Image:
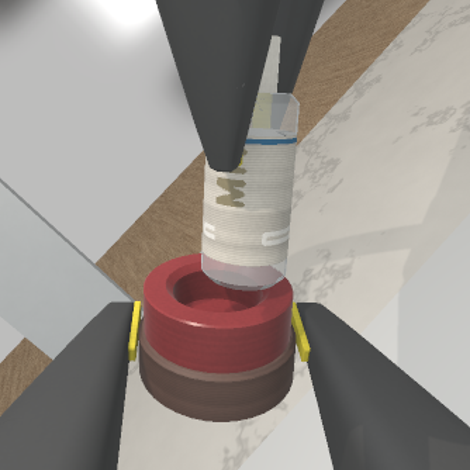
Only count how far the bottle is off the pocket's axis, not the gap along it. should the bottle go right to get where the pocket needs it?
no

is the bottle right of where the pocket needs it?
yes

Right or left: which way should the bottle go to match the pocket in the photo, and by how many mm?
Left, 6.1 mm

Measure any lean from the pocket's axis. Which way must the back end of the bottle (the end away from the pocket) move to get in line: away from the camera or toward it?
Toward it

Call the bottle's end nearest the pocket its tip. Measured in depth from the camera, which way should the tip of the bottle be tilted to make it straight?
Away from the camera

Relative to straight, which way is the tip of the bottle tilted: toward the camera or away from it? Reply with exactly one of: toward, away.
toward
